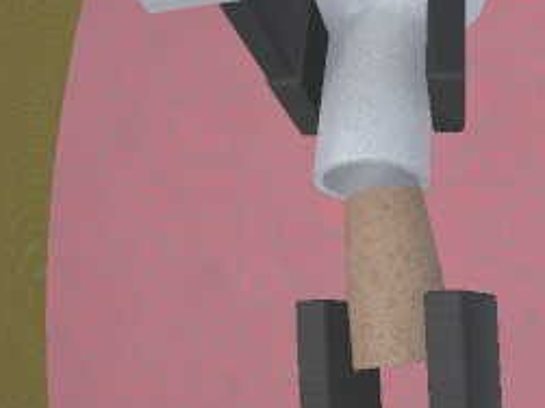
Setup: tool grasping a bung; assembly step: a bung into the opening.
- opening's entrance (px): (371, 183)
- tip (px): (384, 197)
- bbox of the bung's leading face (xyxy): [345, 185, 423, 208]
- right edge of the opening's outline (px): (420, 185)
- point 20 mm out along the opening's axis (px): (367, 274)
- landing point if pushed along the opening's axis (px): (384, 191)
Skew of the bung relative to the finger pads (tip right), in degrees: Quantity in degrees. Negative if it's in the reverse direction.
-5.7
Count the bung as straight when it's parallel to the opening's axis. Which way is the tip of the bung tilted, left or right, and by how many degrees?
Left, 8.5 degrees
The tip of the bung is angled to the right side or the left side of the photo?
It is angled to the left side.
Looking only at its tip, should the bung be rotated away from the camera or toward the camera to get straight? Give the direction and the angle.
Away from the camera, 4.3°
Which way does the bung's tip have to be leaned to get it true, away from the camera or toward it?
Away
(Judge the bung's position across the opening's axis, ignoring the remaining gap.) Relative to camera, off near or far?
Far
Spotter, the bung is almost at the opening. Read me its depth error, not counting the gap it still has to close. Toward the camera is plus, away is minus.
-4 mm
